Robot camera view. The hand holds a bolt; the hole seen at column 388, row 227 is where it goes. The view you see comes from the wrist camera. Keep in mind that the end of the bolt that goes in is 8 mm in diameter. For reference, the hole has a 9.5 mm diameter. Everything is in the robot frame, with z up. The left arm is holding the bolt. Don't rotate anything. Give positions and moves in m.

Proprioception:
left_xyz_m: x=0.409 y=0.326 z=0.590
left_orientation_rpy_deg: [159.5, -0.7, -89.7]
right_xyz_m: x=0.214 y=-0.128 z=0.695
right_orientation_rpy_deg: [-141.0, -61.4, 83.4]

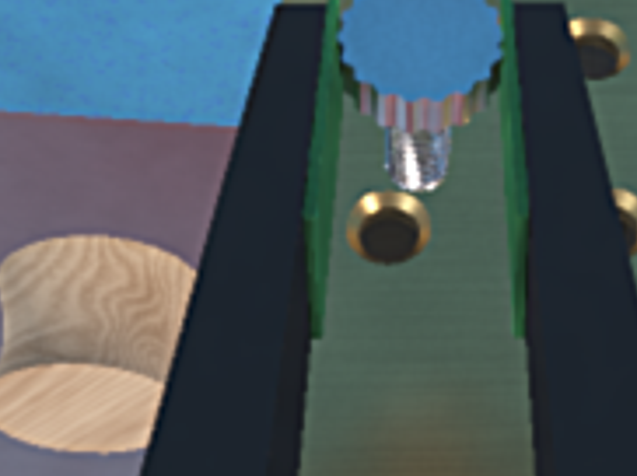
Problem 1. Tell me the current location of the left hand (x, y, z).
x=0.409 y=0.326 z=0.590
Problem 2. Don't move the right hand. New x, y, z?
x=0.214 y=-0.128 z=0.695
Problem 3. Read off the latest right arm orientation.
[-141.0, -61.4, 83.4]
